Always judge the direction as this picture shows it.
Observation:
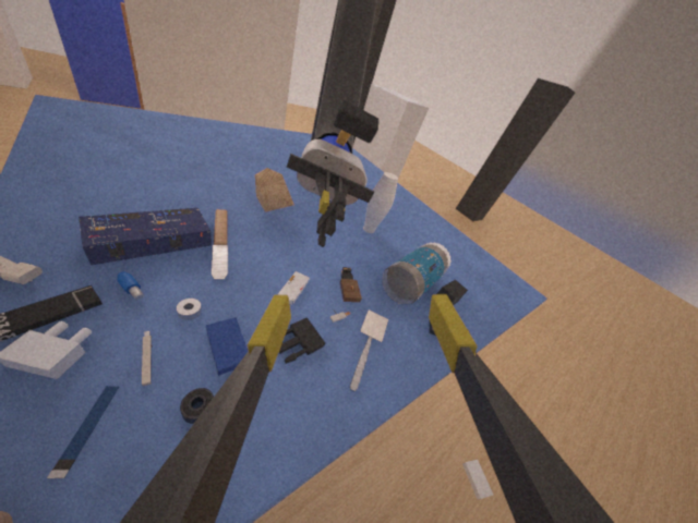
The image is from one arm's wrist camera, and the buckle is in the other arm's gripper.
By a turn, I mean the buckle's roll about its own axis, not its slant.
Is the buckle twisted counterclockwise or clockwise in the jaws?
Clockwise

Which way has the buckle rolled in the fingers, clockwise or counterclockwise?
Clockwise
